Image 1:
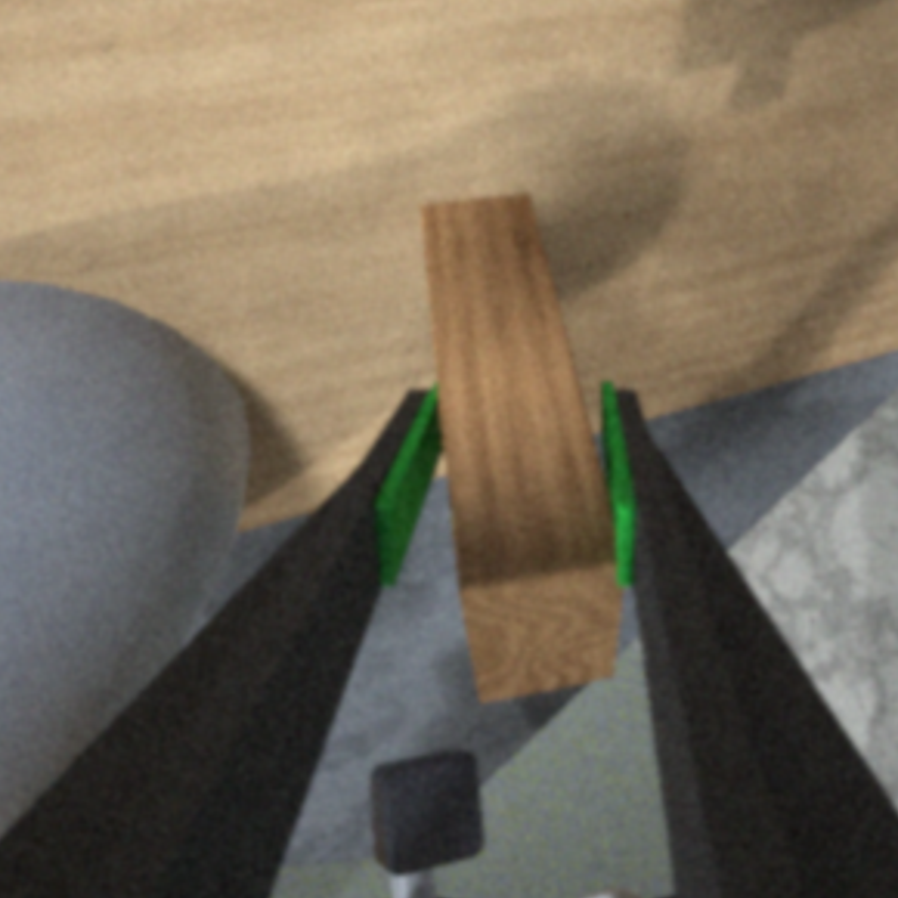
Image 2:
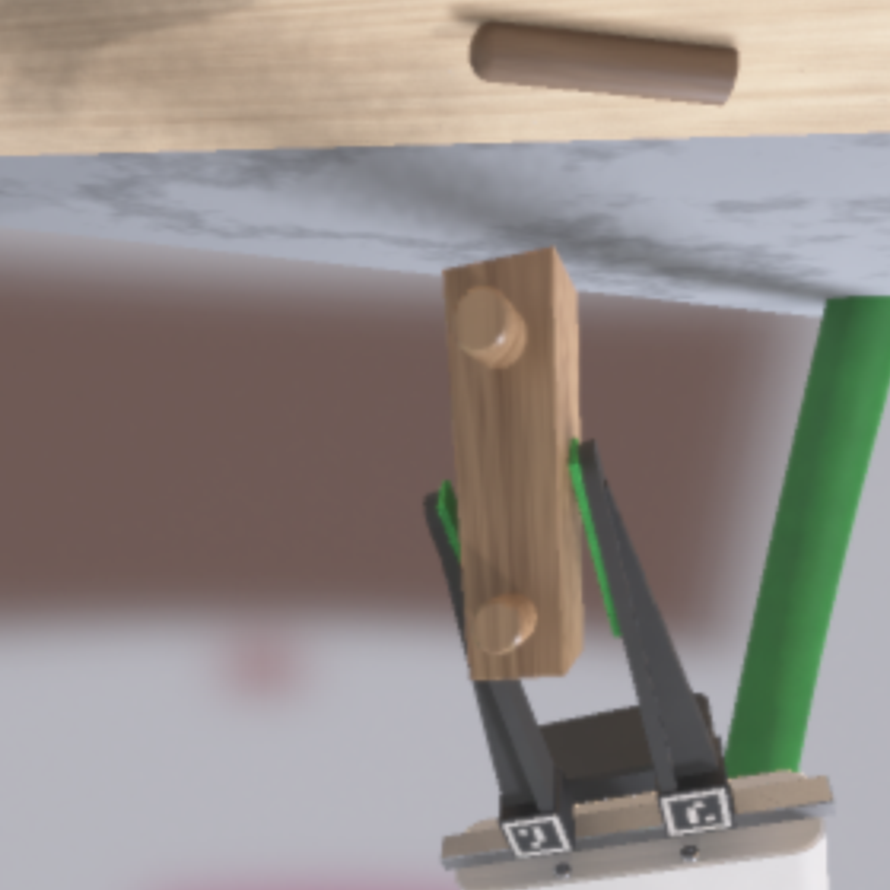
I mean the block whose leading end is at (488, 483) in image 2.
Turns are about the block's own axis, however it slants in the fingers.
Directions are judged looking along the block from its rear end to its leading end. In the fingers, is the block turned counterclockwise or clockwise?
counterclockwise
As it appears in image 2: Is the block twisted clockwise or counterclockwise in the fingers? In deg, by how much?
clockwise, 11 deg
